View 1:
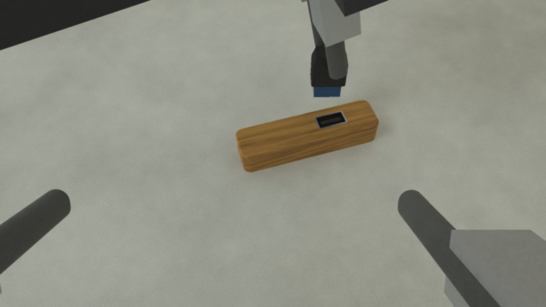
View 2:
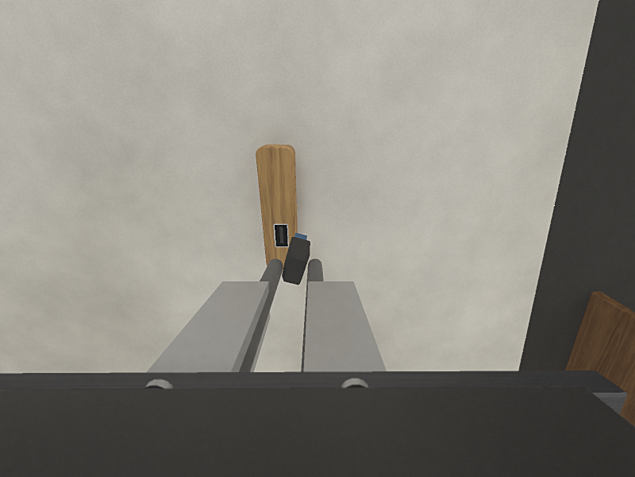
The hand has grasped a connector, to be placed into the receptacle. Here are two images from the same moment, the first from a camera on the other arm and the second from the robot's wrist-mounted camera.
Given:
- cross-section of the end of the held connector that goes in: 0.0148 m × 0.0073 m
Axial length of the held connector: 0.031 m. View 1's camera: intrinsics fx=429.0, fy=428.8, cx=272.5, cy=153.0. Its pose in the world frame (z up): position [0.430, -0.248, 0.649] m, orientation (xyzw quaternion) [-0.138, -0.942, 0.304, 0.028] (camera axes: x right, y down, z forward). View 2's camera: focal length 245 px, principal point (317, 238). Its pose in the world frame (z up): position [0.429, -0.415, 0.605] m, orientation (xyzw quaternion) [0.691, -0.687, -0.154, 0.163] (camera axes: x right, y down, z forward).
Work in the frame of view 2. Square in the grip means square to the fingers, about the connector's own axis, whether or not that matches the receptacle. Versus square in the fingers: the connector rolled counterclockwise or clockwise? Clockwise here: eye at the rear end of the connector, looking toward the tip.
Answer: Clockwise
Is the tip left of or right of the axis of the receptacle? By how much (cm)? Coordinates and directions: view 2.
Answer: Right, 1.16 cm
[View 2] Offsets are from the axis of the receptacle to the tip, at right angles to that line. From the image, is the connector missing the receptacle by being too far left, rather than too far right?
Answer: No
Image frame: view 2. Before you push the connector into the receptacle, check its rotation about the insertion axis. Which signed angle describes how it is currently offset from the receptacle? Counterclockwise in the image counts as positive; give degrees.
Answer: -16°
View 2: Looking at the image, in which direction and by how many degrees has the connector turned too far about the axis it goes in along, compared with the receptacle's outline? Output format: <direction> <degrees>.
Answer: clockwise 16
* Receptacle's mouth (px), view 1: (330, 119)
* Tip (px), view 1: (326, 92)
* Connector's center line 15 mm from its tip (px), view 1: (328, 73)
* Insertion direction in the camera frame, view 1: [0.03, 0.58, 0.81]
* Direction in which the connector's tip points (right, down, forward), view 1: [0.03, 0.58, 0.81]
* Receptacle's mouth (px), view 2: (281, 235)
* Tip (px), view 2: (298, 244)
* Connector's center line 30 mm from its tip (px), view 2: (294, 271)
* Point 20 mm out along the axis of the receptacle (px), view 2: (277, 250)
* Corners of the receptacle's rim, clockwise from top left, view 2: (274, 224), (286, 224), (288, 246), (276, 246)
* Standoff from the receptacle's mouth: 1.05 cm
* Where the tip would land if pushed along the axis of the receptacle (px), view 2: (299, 236)
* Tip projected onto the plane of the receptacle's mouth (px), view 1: (325, 105)
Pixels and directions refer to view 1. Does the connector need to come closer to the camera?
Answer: Yes.
